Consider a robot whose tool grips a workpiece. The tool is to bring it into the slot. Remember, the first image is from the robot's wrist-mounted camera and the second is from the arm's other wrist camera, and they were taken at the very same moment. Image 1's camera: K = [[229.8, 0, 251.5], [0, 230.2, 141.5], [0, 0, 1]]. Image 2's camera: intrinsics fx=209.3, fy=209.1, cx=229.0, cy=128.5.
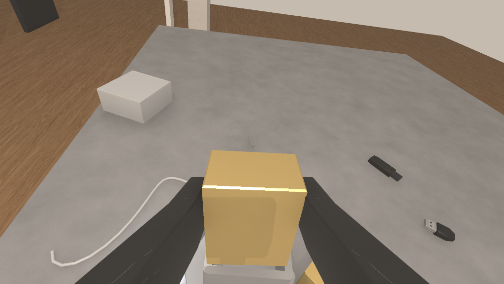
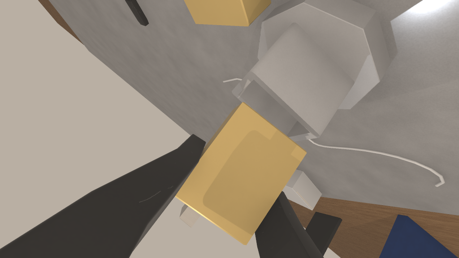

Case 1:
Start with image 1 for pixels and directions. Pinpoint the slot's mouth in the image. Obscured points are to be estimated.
[249, 245]
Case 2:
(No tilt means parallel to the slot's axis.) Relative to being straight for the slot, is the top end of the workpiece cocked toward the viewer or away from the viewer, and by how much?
Away from the viewer, 7°
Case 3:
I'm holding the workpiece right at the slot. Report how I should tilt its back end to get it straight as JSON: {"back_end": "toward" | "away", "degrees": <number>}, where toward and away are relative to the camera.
{"back_end": "toward", "degrees": 7}
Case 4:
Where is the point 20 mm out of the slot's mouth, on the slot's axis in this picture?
[253, 231]
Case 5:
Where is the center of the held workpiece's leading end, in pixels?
[247, 243]
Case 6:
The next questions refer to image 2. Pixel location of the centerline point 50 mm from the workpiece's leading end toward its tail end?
[221, 193]
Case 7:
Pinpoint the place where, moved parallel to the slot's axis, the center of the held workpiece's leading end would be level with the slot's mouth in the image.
[278, 113]
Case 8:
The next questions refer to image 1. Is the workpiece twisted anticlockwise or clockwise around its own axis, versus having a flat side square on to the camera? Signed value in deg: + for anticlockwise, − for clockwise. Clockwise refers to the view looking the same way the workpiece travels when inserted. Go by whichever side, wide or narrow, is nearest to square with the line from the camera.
5
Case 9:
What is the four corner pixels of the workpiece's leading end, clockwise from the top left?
[214, 224], [279, 226], [285, 265], [208, 263]
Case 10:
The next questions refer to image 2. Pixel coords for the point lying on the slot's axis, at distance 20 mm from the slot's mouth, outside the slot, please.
[254, 133]
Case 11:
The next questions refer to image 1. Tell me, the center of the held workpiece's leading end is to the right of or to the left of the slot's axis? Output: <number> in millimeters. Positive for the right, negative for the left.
-1.9
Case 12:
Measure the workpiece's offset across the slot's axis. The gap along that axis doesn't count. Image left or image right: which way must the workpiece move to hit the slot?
Image right
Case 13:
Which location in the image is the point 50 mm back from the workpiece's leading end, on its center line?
[252, 187]
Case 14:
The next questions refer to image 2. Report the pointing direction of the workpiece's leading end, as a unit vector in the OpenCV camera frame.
[0.59, -0.79, 0.15]
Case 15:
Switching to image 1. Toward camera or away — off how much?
5.9 mm toward the camera.
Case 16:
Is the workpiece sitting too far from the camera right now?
No
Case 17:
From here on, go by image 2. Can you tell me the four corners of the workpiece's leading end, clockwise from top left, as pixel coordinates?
[234, 109], [244, 102], [305, 150], [285, 149]
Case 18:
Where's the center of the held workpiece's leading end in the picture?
[267, 128]
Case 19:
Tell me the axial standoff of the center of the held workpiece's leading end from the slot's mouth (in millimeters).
13.5 mm
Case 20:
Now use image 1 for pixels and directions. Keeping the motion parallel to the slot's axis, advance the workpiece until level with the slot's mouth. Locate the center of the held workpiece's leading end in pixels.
[244, 252]
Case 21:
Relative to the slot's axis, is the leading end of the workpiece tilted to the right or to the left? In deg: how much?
right, 6°
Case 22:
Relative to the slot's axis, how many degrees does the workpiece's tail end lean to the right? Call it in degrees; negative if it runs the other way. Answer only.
-6
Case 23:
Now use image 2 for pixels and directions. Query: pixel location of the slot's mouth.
[271, 112]
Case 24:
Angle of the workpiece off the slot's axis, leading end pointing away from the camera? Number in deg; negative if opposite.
-8
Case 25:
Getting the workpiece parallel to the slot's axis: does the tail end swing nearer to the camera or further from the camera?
nearer
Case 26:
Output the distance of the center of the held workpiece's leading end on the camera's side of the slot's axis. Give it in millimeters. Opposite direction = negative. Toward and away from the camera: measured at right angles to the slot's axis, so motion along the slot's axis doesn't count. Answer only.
4.4
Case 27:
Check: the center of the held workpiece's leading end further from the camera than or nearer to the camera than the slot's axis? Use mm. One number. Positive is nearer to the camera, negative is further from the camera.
4.4
